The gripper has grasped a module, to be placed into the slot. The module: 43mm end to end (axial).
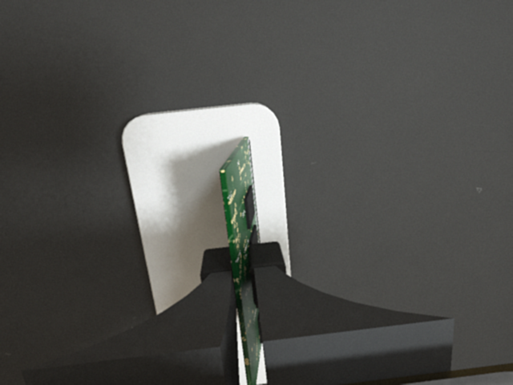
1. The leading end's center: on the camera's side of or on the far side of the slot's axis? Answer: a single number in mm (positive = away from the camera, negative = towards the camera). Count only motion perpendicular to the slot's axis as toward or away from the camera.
-2
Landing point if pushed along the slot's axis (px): (255, 227)

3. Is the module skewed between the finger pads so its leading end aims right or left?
Right

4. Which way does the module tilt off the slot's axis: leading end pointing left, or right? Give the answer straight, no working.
Right

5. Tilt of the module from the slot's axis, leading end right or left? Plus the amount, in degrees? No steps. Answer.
Right, 10°
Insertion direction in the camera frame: [-0.06, -0.30, 0.95]
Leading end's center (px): (256, 229)
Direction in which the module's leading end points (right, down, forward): [0.11, -0.32, 0.94]

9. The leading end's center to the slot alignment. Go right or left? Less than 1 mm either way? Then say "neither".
neither
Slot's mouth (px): (256, 231)
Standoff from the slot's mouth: 2 mm
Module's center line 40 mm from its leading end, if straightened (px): (265, 287)
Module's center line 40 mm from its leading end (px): (240, 290)
